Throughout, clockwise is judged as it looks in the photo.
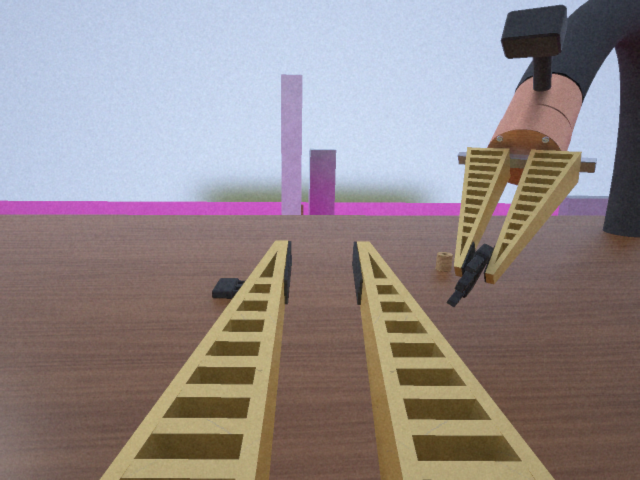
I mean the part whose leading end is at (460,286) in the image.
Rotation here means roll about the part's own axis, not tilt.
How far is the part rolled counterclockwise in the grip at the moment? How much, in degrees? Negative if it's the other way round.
-19.6

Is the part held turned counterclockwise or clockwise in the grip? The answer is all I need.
Clockwise
